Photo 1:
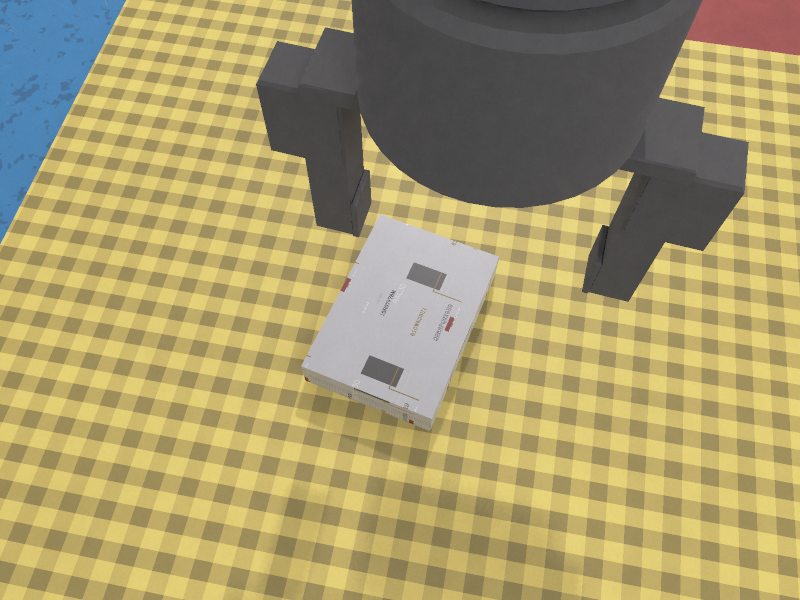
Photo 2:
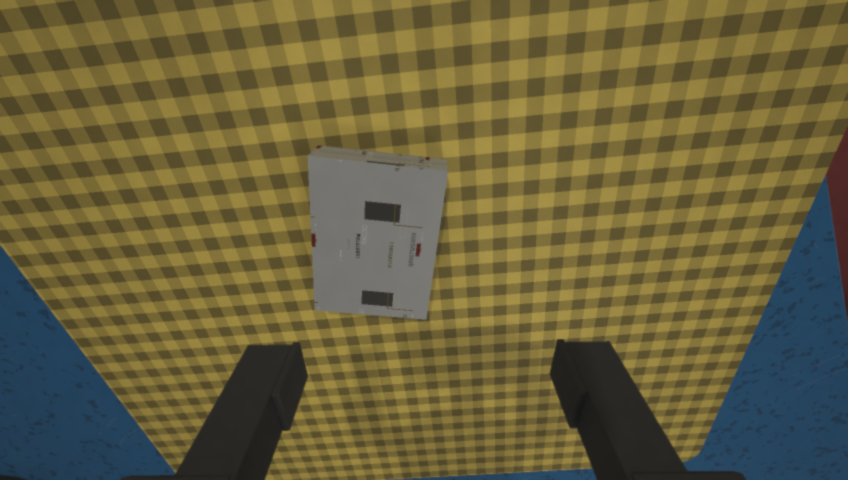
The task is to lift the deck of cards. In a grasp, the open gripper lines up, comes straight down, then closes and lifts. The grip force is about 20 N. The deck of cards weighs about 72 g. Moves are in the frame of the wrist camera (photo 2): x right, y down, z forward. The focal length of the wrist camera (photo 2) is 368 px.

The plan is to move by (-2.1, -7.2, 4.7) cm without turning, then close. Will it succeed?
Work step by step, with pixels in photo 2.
Open fingertips: (291, 169) and (470, 167)
Their height above the table: 1.0 cm
Way in: clear.
The fingers overlap it by 0.7 cm from their tips.
Width at the pads: 6.2 cm
Once gripped, the pads press on it head-on.
Weight: about 72 g
Center of mass: (376, 239), 3.8 cm horizontally from the middle of where it's gripped
The pads can hold that.
Answer: Yes
